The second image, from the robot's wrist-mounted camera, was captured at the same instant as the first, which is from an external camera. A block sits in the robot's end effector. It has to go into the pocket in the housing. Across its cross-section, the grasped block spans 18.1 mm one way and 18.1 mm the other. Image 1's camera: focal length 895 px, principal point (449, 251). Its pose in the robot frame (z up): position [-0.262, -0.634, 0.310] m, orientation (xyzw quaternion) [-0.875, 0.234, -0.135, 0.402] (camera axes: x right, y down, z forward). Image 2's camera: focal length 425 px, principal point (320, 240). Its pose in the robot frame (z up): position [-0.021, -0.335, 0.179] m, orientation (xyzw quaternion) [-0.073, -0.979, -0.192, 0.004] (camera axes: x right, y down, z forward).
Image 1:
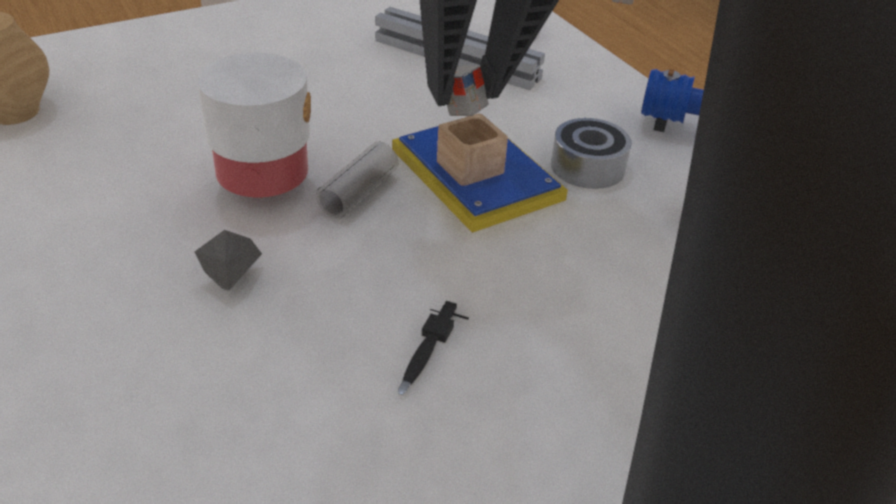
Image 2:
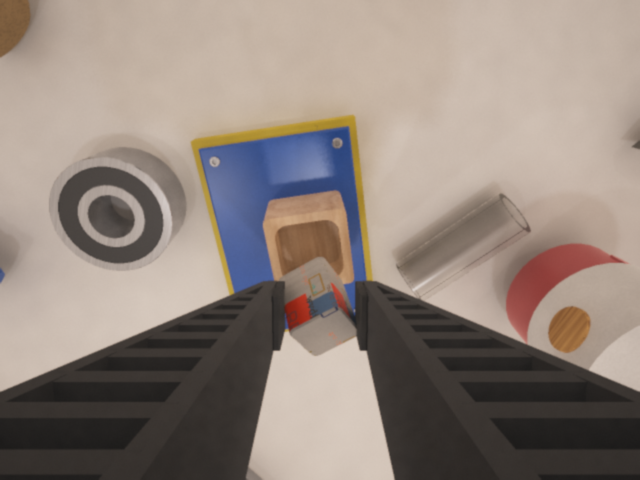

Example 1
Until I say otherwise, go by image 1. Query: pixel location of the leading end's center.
(469, 110)

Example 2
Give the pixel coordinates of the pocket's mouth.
(472, 131)

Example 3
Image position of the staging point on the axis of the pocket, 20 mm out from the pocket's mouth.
(475, 100)

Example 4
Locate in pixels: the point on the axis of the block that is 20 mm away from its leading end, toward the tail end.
(460, 77)

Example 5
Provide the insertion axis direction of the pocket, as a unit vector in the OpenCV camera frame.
[-0.05, 0.77, 0.64]

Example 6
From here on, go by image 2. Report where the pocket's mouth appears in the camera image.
(309, 252)

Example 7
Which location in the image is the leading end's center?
(310, 280)

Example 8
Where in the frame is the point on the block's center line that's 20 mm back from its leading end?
(323, 325)

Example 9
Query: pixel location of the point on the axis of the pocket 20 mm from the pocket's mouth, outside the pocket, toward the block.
(310, 277)

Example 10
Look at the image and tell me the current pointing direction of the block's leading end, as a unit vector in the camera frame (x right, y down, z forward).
[-0.22, -0.64, 0.74]

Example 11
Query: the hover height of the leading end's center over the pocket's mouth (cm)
1.0 cm

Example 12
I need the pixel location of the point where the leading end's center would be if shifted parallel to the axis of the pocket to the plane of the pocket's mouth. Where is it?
(310, 267)

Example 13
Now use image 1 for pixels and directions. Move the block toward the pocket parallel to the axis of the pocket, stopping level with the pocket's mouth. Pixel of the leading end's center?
(468, 125)

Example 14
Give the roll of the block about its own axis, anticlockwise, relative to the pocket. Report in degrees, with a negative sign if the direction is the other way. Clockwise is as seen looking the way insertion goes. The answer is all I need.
22.3

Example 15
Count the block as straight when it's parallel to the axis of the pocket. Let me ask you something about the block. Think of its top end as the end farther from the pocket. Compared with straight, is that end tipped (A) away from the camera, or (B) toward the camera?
A

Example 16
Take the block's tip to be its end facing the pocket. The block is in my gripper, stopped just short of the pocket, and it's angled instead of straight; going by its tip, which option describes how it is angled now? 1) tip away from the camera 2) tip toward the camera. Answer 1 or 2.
2

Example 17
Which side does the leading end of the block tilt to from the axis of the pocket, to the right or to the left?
right

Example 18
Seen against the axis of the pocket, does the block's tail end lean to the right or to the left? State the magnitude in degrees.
left, 17.6 deg

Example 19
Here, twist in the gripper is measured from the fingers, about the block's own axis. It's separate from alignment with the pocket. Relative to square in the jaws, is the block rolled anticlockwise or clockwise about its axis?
anticlockwise

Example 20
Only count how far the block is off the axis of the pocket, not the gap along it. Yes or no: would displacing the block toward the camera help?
Yes

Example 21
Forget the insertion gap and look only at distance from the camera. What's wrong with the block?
Too far from the camera.

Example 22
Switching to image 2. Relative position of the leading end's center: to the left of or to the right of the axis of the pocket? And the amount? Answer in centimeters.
0.0 cm
